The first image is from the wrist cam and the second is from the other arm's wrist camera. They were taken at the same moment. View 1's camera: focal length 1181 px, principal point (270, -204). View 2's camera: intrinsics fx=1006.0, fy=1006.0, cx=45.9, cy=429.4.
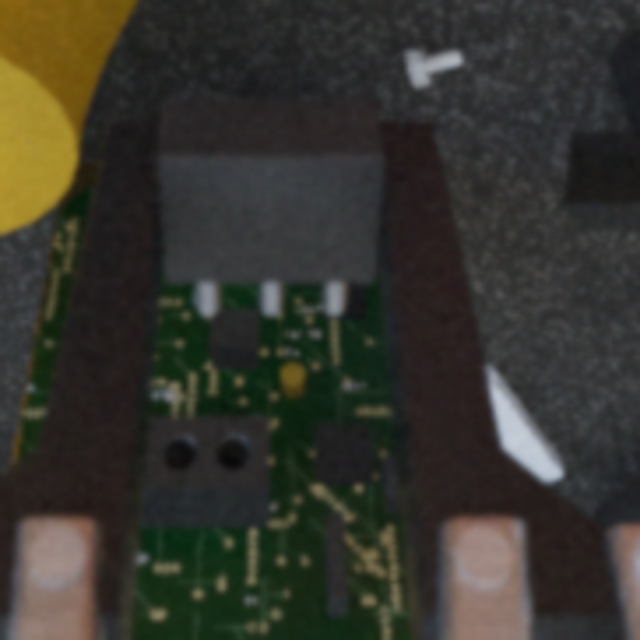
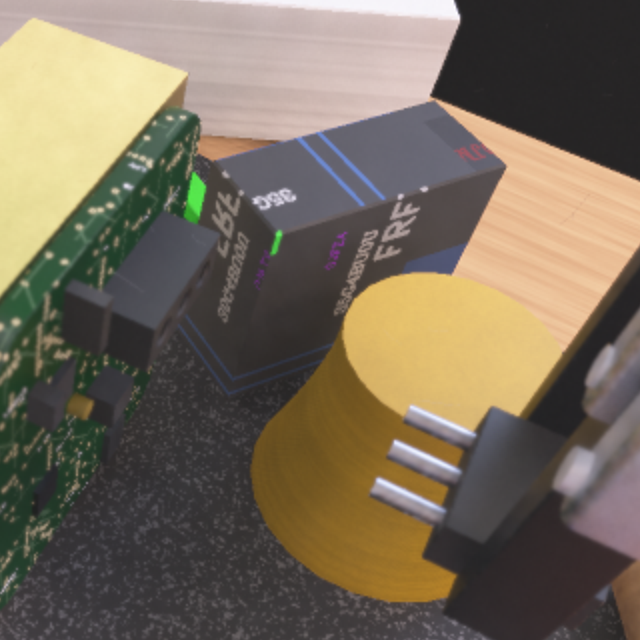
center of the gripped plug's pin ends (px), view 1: (270, 304)
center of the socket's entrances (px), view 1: (179, 451)
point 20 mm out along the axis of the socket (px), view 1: (172, 375)
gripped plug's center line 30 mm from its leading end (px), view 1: (270, 142)
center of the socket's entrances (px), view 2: (184, 302)
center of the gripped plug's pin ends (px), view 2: (390, 448)
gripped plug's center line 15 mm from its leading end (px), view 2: (487, 493)
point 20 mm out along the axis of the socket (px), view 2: (294, 348)
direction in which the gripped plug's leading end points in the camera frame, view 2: [-0.86, -0.43, 0.25]
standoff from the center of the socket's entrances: 40.1 mm
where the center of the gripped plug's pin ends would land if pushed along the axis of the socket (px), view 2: (151, 343)
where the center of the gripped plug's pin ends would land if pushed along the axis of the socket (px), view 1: (273, 468)

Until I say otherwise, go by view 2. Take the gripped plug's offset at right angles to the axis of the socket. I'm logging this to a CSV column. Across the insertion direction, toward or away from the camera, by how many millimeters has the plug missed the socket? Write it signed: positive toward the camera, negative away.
11.3

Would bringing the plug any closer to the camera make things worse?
Yes

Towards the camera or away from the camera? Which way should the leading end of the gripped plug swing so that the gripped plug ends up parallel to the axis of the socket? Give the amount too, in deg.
0°

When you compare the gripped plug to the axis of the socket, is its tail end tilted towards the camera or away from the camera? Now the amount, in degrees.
0°

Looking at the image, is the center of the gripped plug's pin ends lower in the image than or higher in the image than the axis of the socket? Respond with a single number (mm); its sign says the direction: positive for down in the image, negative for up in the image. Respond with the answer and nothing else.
8.5

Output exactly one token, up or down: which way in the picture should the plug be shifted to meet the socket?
up

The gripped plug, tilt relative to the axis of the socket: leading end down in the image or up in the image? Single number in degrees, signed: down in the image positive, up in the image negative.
-1

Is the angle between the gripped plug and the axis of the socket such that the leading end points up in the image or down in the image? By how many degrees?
up, 1°

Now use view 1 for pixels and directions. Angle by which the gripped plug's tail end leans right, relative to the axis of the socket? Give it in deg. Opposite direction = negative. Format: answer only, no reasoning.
1

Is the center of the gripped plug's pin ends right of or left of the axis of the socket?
right
